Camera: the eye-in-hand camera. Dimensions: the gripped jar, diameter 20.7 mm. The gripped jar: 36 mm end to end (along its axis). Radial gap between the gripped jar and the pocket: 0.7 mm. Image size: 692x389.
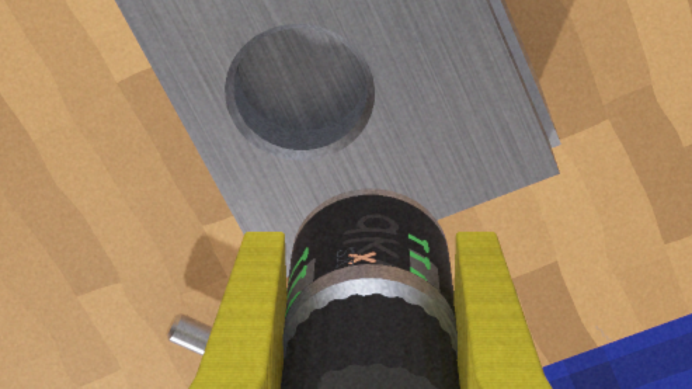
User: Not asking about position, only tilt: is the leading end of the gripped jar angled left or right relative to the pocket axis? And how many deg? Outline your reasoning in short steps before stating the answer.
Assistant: Leading end at [370, 249]
20 mm back along its center line: [370, 343]
If it were straight, that would be at [370, 343]
The difference has a component of 0.0 px left
At about 8.57 px/mm, that's 0.0 / 8.57 = 0.0 mm
Its back end leans asin(0.0 / 20) = 0° that way
=> 0°

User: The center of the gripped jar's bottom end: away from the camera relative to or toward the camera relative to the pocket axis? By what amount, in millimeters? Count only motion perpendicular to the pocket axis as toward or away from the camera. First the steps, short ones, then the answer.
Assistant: Leading end at [370, 249], pocket at [299, 93]
Gap along the axis ≈ 38.3 mm
Pushed straight in, it lands at [370, 122]
Its miss has a component of 23.6 px away from the camera
Scale that way ≈ 5.48 px/mm
Offset = 23.6 / 5.48 = 4.3 mm
=> Away, 4.3 mm

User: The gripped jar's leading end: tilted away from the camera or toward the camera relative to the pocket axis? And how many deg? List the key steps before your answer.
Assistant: Leading end at [370, 249]
20 mm back along its center line: [370, 343]
If it were straight, that would be at [370, 343]
The difference has a component of 0.0 px toward the camera
At about 7.15 px/mm, that's 0.0 / 7.15 = 0.0 mm
Its back end leans asin(0.0 / 20) = 0° that way
=> 0°

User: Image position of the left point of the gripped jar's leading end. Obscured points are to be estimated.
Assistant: [308, 245]

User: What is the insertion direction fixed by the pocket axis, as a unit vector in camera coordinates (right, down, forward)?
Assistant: [0.00, -0.35, 0.94]

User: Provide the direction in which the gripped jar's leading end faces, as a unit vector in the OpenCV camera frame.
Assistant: [0.00, -0.35, 0.94]

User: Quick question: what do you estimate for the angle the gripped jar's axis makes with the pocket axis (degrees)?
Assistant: 0°
